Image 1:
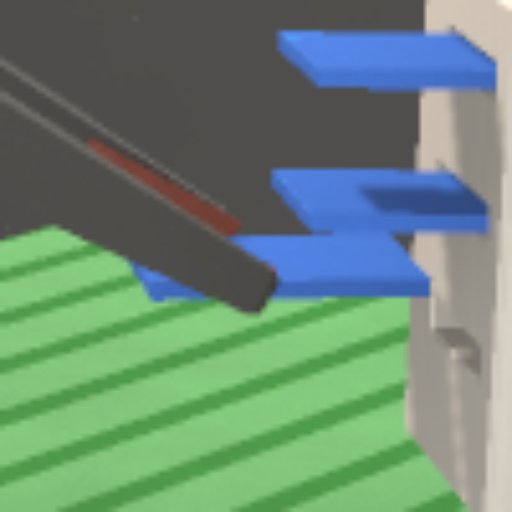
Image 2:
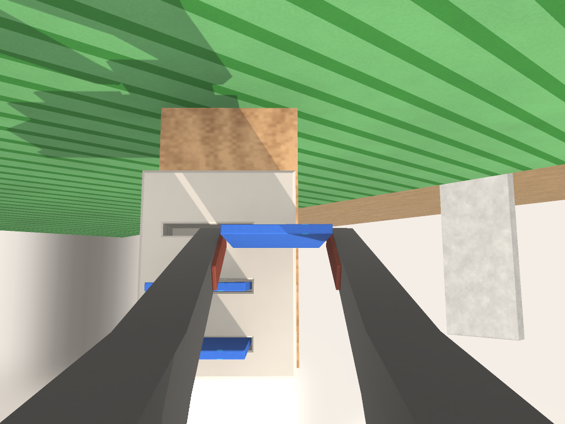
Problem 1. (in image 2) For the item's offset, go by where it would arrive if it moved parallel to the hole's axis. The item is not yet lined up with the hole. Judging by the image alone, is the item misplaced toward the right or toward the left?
Toward the right
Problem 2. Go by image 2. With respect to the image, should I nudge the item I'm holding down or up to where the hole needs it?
up
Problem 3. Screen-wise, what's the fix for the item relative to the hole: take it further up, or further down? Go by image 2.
Take it further up on the screen.
